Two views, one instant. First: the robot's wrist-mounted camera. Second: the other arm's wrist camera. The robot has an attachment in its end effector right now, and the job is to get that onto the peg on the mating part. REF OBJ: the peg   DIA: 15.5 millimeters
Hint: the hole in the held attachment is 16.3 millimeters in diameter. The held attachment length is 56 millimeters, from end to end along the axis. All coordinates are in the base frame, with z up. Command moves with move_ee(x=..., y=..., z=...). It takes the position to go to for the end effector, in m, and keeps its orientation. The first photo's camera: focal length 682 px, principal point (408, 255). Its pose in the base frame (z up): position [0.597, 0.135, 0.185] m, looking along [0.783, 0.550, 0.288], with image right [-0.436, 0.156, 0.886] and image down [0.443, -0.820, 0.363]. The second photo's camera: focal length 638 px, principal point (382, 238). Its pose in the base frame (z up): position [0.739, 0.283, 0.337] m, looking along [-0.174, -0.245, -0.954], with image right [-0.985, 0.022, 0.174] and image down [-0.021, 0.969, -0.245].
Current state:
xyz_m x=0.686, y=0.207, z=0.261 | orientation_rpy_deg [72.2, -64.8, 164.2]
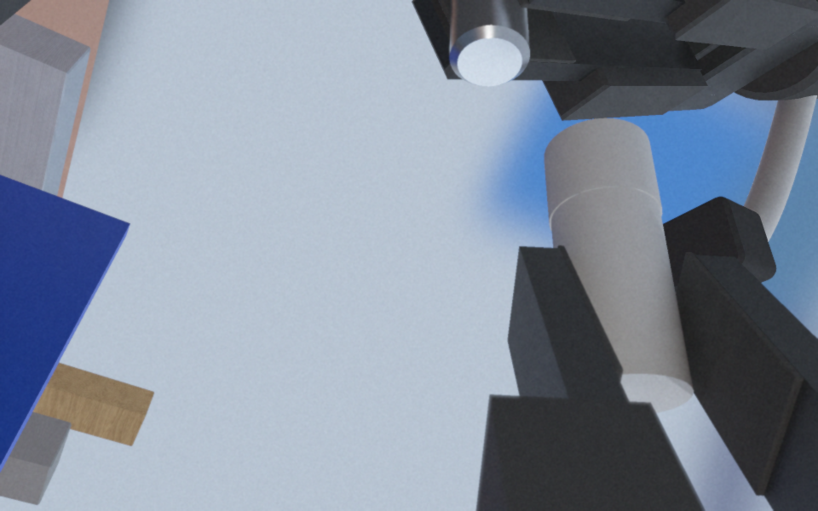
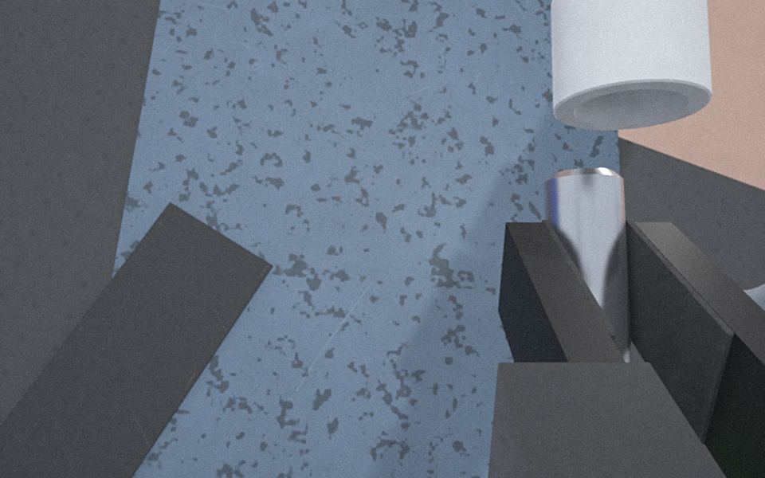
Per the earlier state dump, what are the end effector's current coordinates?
x=0.686, y=0.207, z=0.261

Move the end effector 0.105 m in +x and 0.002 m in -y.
move_ee(x=0.791, y=0.205, z=0.261)

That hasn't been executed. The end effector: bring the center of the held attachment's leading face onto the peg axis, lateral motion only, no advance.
move_ee(x=0.677, y=0.203, z=0.229)
